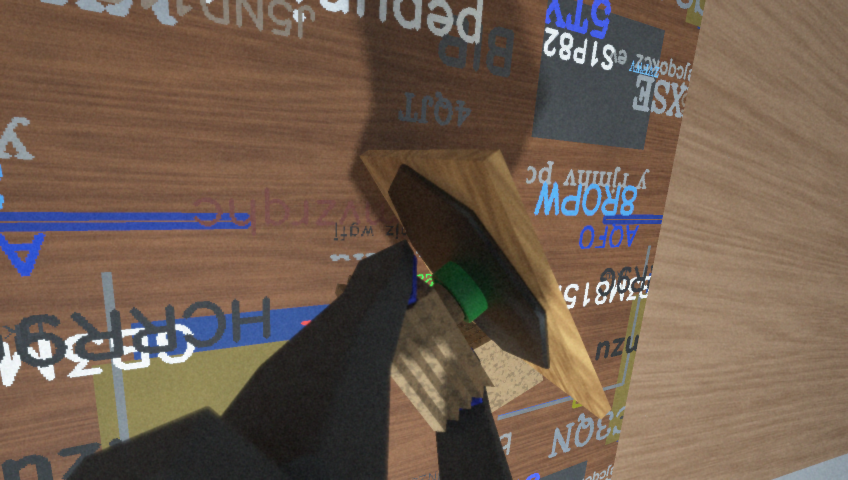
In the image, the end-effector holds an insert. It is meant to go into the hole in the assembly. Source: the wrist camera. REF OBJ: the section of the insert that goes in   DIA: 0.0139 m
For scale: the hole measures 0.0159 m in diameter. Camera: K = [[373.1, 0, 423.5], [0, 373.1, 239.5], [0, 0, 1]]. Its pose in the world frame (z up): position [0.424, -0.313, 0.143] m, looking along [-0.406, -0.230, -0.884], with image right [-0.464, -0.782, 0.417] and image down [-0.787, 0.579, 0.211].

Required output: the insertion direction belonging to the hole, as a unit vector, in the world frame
[0.00, -1.00, 0.00]
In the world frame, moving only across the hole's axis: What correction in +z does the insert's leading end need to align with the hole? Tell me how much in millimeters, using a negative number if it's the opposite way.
-3
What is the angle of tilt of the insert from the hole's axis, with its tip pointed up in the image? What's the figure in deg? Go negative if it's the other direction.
0
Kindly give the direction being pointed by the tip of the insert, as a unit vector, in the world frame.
[0.00, -1.00, 0.00]
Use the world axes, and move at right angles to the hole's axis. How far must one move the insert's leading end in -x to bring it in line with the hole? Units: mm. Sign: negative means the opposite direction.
2
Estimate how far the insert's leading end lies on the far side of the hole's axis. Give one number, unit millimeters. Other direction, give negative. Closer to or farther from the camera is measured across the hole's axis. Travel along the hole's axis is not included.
-3
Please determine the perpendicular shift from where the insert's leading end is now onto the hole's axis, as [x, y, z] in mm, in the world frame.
[-1.5, 0.0, -2.9]
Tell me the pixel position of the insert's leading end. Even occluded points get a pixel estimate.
(450, 300)
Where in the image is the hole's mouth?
(449, 299)
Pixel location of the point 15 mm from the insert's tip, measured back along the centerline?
(411, 331)
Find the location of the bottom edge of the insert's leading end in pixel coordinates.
(463, 317)
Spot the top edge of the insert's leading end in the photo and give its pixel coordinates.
(436, 283)
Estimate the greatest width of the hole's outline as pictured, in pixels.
51 px
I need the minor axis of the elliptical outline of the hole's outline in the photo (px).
10 px
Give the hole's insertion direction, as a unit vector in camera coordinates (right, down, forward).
[0.78, -0.58, 0.23]
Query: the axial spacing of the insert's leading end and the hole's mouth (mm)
1 mm
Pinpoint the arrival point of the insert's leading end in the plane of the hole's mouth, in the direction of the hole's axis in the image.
(452, 298)
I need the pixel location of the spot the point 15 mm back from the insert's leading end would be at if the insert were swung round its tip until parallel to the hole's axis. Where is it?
(411, 331)
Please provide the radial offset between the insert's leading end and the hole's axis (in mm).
3 mm
